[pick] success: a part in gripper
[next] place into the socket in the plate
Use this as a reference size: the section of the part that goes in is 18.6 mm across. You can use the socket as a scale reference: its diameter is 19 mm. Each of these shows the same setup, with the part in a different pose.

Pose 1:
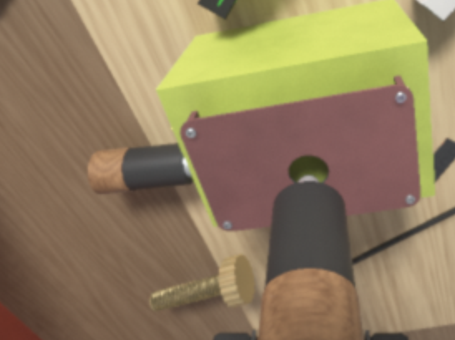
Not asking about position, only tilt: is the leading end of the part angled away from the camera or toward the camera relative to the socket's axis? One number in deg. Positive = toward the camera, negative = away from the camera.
0.0
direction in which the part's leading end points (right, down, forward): [0.01, -0.47, 0.88]

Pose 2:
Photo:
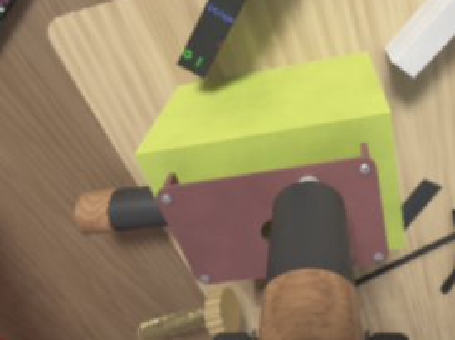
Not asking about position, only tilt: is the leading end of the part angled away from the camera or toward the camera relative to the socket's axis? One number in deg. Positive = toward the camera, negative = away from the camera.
0.0
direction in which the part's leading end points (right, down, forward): [0.01, -0.47, 0.88]
